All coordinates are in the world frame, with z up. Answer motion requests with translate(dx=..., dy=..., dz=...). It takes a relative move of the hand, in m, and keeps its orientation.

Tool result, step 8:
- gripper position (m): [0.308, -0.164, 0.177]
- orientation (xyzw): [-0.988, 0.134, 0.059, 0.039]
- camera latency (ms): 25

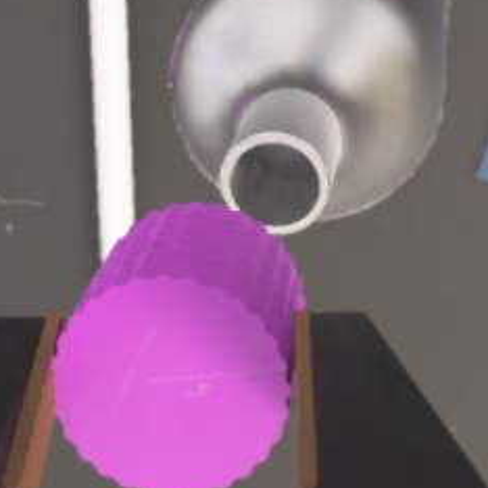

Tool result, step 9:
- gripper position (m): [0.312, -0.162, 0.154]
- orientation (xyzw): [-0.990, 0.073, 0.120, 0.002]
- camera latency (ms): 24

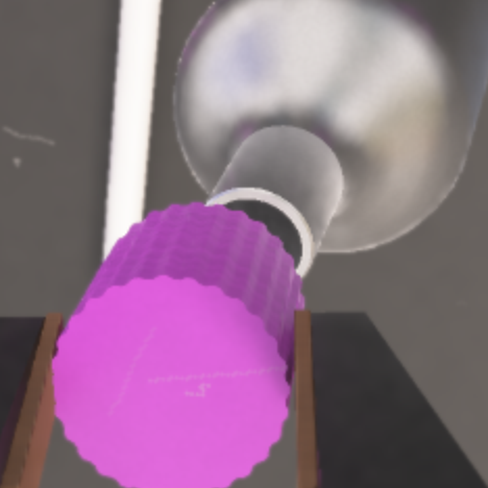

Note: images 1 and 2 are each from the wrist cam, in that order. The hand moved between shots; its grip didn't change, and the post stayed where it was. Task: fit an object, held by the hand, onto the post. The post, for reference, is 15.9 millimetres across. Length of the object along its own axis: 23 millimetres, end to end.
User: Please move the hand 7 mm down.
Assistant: translate(dx=0.000, dy=0.000, dz=-0.007)
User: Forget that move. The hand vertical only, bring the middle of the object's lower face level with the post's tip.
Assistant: translate(dx=0.000, dy=0.000, dz=-0.026)
